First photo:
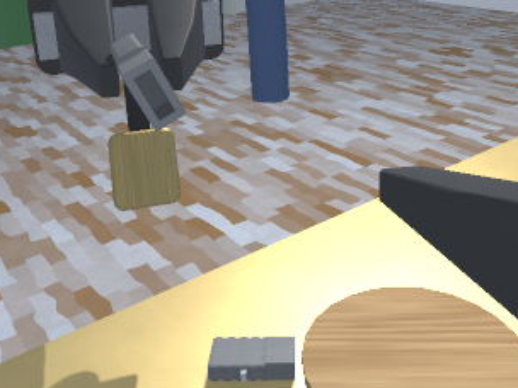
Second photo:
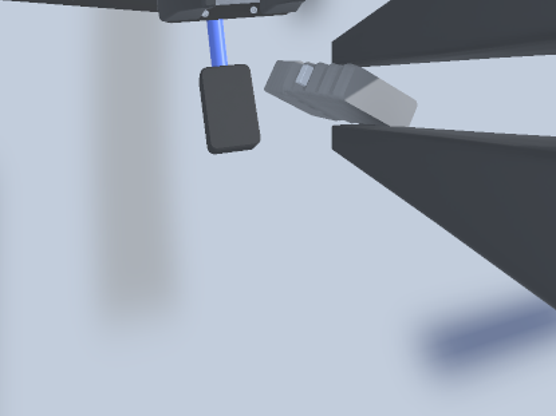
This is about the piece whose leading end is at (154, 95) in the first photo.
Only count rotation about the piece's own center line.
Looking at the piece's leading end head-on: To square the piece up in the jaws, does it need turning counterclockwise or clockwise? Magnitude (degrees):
25° clockwise
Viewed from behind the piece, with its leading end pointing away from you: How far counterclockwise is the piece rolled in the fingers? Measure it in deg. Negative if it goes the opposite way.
-25
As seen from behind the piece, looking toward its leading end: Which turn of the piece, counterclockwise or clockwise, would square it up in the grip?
Counterclockwise
